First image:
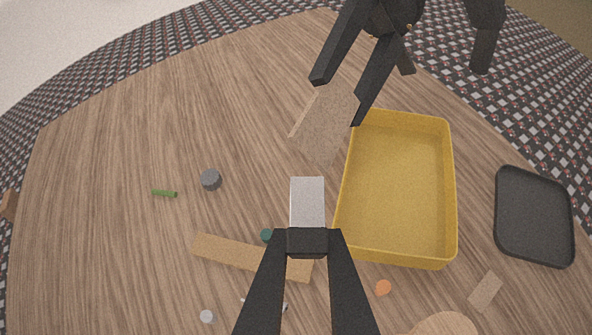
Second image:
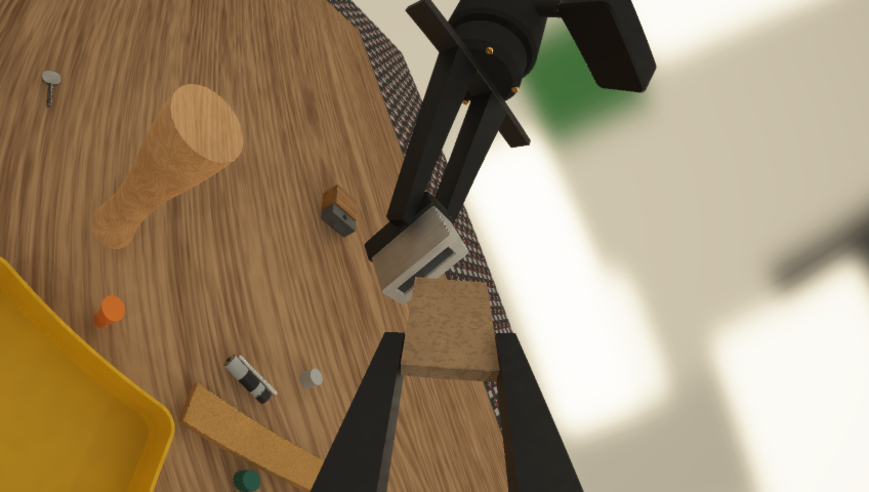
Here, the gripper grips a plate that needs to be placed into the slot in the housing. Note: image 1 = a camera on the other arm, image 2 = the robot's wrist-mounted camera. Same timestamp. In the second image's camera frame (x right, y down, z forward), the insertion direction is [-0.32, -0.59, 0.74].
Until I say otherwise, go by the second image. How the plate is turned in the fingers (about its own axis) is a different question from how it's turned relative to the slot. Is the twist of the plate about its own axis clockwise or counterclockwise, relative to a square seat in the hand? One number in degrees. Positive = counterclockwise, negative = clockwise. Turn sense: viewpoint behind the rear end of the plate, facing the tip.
-5
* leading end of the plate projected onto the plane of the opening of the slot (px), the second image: [438, 260]
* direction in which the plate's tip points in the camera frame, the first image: [-0.44, 0.79, -0.42]

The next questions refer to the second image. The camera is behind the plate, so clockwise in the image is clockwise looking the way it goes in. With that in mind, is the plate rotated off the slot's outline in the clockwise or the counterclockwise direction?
It's rotated off in the clockwise direction.

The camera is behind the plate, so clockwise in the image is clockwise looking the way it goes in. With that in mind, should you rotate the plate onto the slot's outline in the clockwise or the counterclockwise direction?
Rotate it in the counterclockwise direction.
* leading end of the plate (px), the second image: [450, 284]
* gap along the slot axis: 16.3 mm
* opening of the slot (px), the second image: [425, 271]
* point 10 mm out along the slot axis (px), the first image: [307, 172]

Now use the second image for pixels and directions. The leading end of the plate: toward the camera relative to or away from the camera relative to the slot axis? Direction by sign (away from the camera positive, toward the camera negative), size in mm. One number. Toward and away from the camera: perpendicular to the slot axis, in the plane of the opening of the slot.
-2.9
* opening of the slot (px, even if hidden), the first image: [307, 189]
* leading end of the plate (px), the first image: [308, 155]
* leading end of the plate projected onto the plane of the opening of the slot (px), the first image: [308, 184]

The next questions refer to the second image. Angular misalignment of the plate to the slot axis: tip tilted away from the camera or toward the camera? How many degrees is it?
away, 22 degrees

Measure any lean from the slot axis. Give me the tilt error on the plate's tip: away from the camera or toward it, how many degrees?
Away from the camera, 22°
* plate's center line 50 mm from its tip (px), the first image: [341, 94]
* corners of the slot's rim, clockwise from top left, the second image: [397, 289], [448, 248], [454, 253], [404, 294]

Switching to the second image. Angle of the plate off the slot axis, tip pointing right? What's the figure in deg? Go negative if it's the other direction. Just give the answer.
14
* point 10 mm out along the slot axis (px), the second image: [432, 286]

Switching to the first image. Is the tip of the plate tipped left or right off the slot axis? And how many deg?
left, 25 degrees

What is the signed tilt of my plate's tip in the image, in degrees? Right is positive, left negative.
-25°
